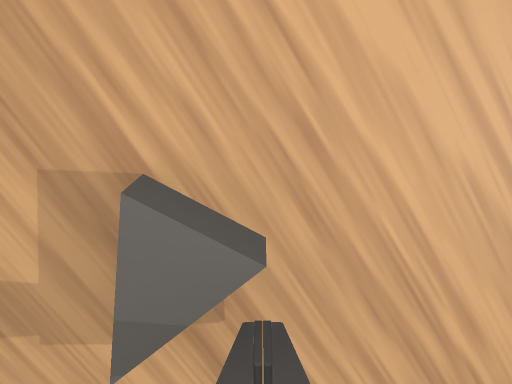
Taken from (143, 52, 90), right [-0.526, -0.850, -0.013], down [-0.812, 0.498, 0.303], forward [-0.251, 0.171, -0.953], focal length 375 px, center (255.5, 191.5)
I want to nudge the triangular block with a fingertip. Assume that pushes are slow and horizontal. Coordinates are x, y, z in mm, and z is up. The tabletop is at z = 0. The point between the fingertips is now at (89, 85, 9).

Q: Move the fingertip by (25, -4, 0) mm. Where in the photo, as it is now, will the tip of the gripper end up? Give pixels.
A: (220, 249)

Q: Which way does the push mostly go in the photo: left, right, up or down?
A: up

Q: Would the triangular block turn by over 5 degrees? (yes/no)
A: yes

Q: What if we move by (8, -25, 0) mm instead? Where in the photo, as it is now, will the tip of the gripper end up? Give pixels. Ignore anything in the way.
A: (334, 263)

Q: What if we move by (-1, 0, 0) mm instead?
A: (265, 335)

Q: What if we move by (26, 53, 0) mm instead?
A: (38, 347)
